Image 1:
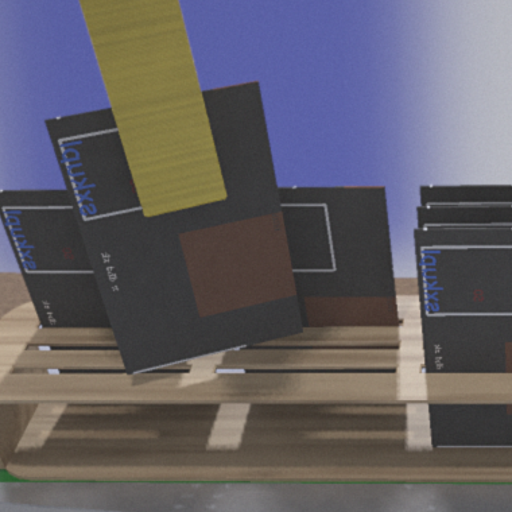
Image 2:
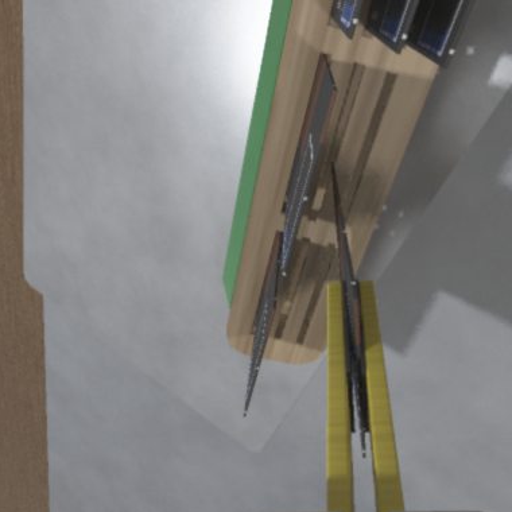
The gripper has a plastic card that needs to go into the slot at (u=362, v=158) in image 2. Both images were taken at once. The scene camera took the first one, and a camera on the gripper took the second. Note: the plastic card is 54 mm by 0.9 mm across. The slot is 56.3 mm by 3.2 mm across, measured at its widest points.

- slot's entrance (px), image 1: x=304, y=368
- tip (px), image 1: x=217, y=353
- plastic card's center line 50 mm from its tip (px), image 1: x=183, y=217
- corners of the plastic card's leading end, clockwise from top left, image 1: x=131, y=372, x=298, y=332, x=299, y=333, x=132, y=374
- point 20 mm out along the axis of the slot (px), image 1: x=295, y=318
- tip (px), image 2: x=337, y=229
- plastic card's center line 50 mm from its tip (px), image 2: x=348, y=303
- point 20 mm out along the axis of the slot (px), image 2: x=369, y=178
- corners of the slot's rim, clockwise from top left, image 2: x=387, y=72, x=396, y=75, x=342, y=228, x=335, y=226
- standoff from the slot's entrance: 5.1 mm
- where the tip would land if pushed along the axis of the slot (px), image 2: x=336, y=223
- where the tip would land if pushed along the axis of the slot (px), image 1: x=220, y=365
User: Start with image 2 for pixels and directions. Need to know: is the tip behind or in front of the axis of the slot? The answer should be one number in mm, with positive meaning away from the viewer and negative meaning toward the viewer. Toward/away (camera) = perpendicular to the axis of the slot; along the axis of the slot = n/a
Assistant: 22.3
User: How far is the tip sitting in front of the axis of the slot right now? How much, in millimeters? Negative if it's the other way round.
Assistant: -22.3
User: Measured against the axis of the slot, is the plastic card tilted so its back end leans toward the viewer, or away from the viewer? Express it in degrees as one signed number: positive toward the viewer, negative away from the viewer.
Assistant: 0.0
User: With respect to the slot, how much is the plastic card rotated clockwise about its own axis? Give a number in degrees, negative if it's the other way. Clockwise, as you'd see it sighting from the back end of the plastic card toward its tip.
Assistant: -21.6
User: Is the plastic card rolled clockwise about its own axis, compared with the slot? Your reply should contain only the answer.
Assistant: no
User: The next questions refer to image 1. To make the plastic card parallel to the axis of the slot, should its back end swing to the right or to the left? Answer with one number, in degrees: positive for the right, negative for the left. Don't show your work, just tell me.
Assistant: 0.0
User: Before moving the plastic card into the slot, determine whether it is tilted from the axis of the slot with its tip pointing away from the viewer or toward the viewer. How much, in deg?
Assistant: 0.0°
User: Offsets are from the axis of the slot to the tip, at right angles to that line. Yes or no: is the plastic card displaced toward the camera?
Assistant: No
